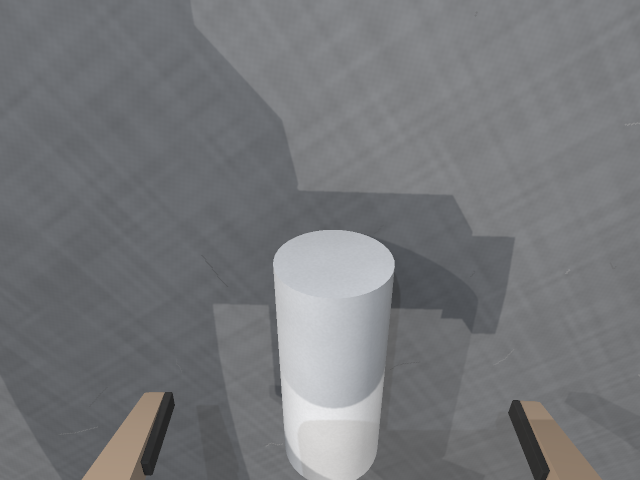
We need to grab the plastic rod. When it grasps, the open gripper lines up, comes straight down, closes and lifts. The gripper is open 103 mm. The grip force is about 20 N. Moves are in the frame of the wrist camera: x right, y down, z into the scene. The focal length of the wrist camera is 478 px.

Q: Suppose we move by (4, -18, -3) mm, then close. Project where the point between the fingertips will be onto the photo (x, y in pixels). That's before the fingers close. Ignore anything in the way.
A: (355, 344)

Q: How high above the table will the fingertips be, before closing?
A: 19 mm

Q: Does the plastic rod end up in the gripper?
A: Yes
